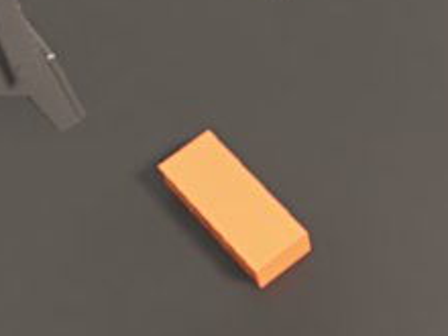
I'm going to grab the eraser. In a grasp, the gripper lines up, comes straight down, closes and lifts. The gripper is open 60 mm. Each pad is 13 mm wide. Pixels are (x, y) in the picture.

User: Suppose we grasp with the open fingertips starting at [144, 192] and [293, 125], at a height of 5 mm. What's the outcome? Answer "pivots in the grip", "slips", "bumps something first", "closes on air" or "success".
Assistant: success
